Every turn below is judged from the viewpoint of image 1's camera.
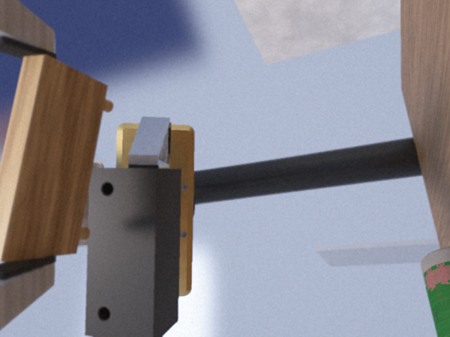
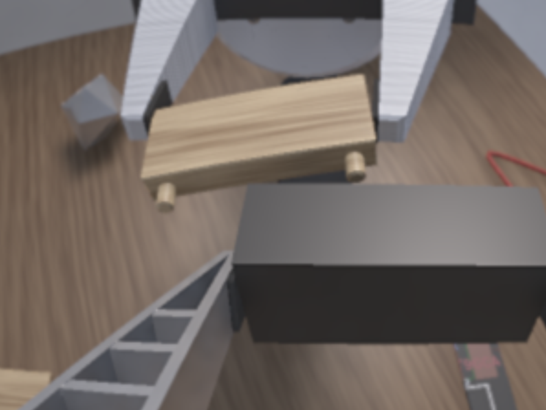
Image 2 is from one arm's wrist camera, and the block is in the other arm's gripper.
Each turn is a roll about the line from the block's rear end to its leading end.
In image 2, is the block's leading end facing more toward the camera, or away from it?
Toward
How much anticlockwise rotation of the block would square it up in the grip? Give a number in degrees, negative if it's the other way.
5
